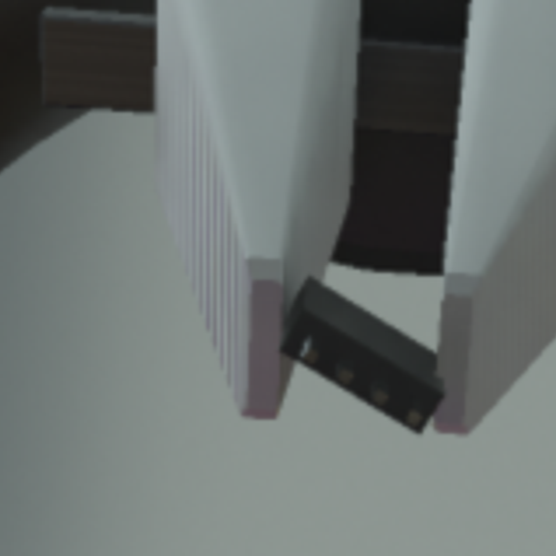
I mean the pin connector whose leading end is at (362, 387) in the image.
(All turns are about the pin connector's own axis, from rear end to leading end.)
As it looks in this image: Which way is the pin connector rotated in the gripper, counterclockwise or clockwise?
clockwise
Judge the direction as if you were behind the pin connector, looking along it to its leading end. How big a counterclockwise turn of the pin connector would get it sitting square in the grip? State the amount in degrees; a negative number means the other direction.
-27
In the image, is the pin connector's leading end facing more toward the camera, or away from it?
toward
